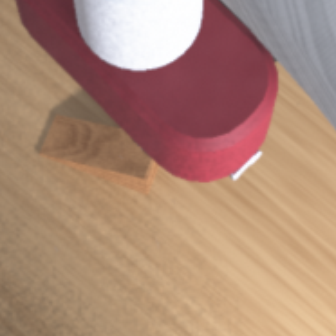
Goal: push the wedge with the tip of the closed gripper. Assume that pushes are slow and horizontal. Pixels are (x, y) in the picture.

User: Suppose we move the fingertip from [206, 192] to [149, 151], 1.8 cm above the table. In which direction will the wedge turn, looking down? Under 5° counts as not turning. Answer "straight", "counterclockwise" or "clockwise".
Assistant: counterclockwise
